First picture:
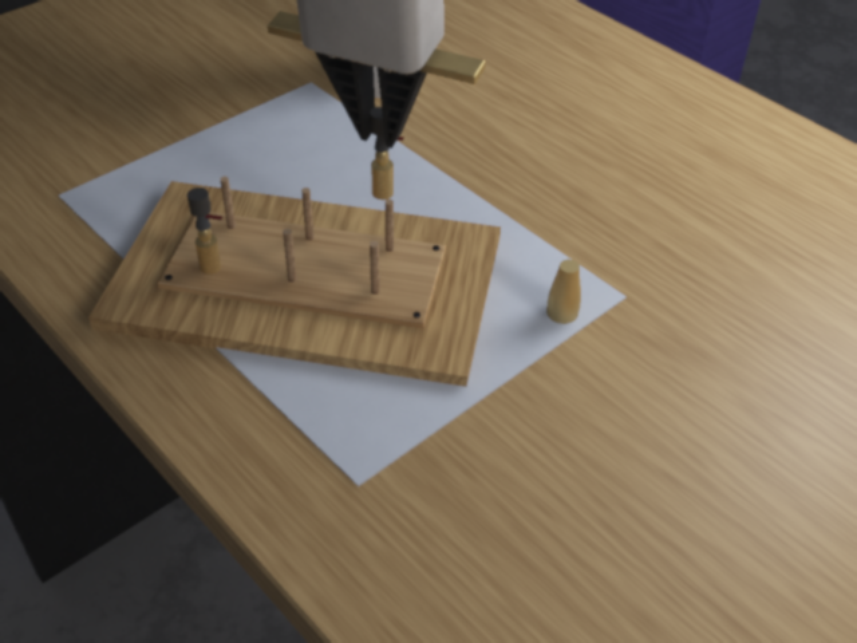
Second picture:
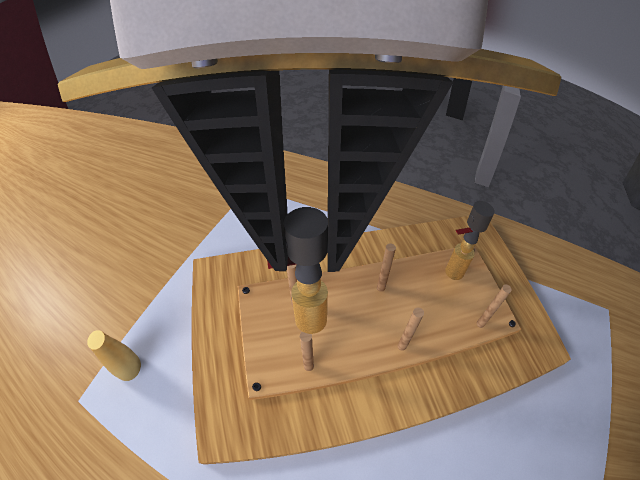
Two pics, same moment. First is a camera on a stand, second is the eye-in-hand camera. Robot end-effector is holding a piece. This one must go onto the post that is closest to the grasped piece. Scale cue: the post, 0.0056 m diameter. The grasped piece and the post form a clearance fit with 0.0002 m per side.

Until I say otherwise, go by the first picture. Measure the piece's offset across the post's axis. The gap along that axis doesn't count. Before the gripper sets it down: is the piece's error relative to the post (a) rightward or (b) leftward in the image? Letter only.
b
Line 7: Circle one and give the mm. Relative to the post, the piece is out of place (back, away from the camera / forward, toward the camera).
Forward, toward the camera, 2.4 mm
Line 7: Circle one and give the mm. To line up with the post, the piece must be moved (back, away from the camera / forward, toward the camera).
Back, away from the camera, 2.4 mm
